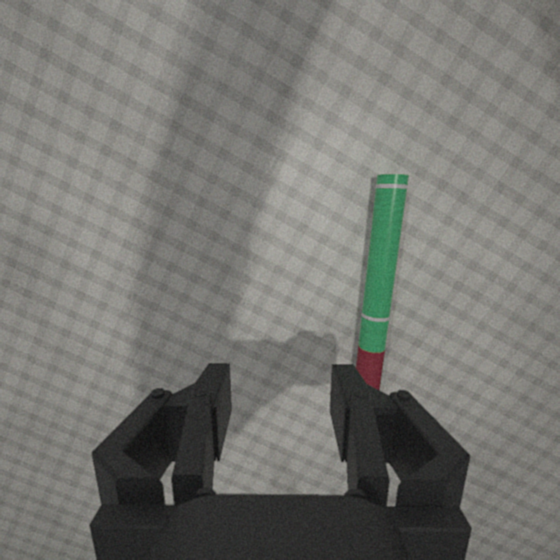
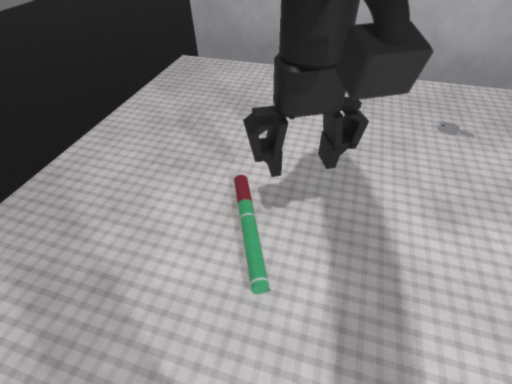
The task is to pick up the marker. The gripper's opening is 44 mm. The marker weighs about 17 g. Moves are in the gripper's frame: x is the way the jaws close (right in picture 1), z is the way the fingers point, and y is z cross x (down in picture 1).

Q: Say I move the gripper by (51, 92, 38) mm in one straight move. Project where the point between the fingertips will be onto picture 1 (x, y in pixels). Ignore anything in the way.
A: (359, 478)

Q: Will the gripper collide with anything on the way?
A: No
